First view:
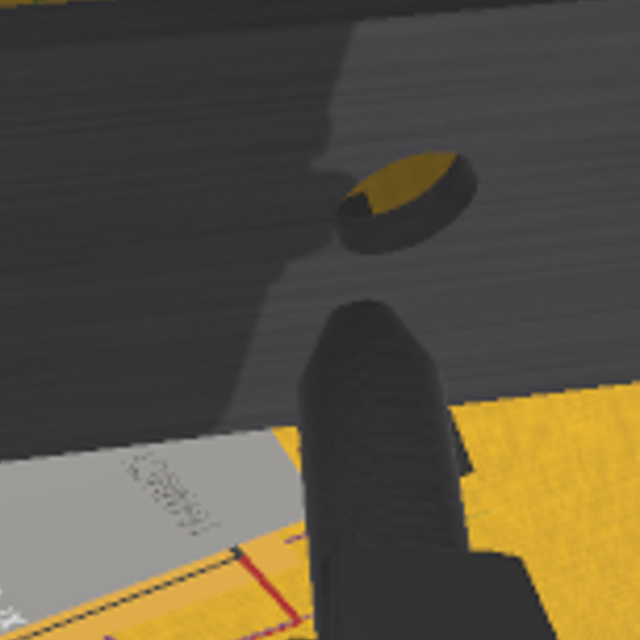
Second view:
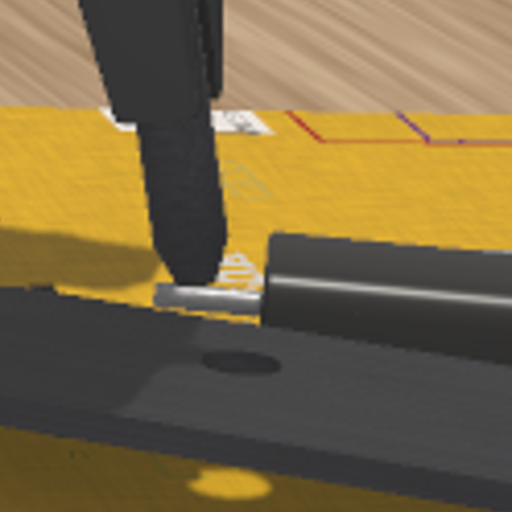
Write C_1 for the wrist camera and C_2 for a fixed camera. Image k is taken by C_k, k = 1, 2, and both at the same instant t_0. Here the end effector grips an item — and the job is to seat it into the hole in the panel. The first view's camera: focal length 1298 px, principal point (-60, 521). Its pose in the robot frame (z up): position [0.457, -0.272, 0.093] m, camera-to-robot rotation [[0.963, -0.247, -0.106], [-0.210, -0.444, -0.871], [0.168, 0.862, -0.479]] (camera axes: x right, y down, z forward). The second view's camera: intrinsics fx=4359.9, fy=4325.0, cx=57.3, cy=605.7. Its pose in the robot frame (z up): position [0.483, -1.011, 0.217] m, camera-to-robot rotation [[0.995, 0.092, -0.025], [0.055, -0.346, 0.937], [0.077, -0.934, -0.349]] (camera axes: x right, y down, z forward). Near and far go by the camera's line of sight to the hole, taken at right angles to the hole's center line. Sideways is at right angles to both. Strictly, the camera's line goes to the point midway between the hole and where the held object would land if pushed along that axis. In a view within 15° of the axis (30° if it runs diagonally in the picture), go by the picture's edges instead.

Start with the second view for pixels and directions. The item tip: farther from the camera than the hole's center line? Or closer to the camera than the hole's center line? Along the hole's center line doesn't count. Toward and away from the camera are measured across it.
Farther
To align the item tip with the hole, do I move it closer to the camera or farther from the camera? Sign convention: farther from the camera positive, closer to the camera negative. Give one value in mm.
-1
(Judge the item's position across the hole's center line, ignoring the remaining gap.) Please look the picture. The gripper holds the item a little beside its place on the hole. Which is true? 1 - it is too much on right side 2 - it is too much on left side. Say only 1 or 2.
2
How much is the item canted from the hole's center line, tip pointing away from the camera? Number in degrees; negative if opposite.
-5
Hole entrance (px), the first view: (404, 205)
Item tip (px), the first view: (360, 323)
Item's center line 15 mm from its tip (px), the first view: (378, 470)
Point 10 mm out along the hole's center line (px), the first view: (444, 292)
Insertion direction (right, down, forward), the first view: [-0.17, -0.86, 0.48]
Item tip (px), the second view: (197, 284)
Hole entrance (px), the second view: (240, 362)
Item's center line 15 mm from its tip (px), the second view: (183, 189)
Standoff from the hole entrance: 12 mm
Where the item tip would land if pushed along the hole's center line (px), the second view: (190, 356)
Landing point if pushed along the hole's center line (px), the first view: (318, 221)
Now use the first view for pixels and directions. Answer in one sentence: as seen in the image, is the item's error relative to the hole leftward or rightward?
Its error is leftward.
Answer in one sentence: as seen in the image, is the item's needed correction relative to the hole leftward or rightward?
Its needed correction is rightward.
